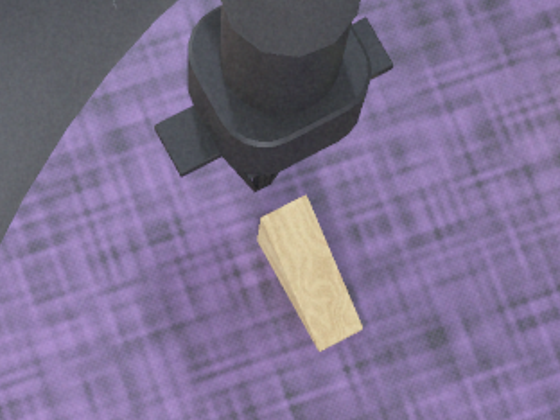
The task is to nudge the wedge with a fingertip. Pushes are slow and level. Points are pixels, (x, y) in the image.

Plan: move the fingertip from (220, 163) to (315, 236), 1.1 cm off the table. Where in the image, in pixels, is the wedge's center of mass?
(302, 261)

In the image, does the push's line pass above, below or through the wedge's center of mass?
Above it

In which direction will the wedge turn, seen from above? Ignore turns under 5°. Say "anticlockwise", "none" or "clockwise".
clockwise
